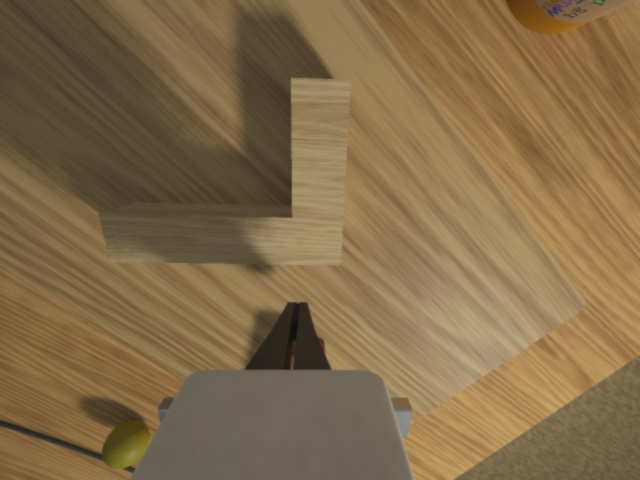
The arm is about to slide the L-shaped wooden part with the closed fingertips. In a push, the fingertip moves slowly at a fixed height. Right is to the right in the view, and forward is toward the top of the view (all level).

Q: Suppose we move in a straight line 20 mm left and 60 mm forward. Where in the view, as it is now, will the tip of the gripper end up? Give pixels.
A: [260, 221]

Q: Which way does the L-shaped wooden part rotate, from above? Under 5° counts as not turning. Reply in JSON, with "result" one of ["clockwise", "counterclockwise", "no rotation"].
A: {"result": "no rotation"}
